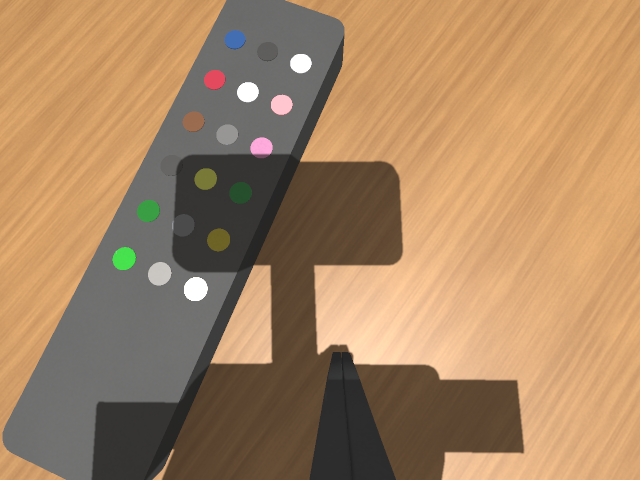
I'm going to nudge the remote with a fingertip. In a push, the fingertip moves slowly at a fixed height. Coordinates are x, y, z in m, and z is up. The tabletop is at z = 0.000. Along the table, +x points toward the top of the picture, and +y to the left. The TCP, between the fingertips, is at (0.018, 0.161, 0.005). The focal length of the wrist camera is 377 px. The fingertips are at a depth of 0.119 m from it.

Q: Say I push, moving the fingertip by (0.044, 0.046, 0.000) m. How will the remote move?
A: It slides along with almost no turn.

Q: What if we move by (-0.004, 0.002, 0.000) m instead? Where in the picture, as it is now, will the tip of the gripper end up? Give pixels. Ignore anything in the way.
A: (335, 375)

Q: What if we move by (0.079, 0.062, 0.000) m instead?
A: (165, 128)

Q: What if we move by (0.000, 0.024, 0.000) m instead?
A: (265, 360)
